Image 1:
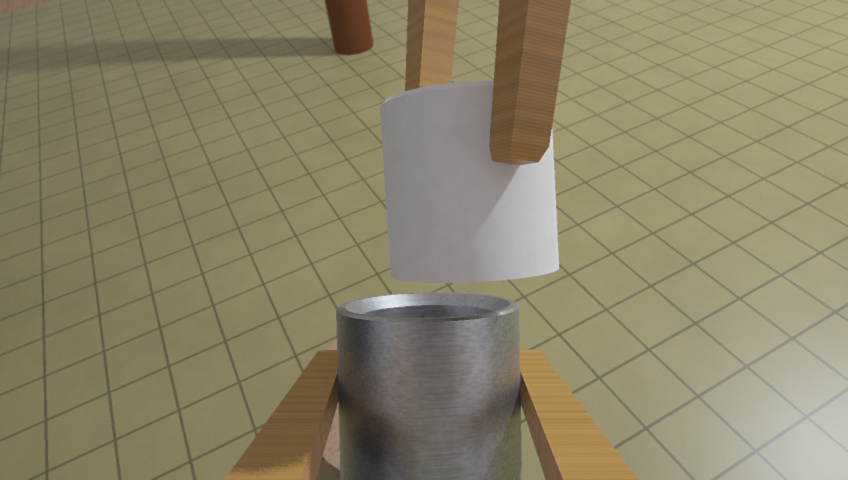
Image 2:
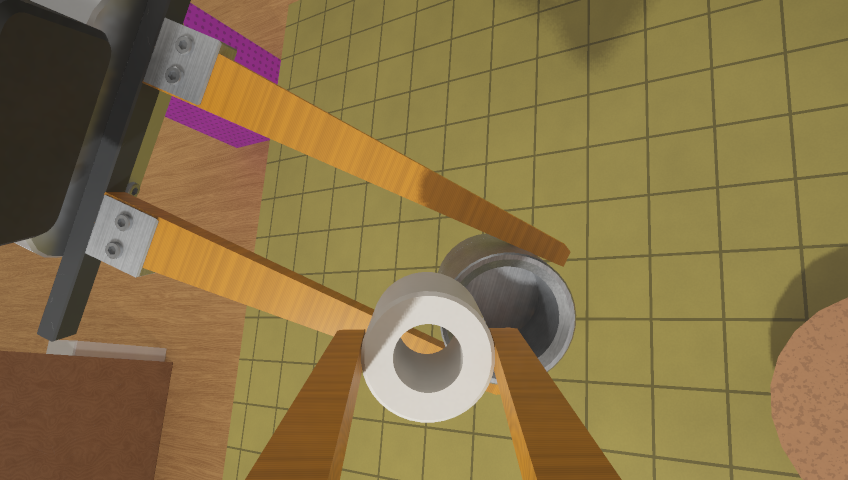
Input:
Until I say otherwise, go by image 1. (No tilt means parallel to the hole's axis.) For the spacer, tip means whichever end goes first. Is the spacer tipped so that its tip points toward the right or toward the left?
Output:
Its tip points toward the right.
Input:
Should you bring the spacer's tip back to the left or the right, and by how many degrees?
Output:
The left, 2°
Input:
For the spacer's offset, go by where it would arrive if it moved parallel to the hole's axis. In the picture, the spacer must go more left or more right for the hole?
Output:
More left
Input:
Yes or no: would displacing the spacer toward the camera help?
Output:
No
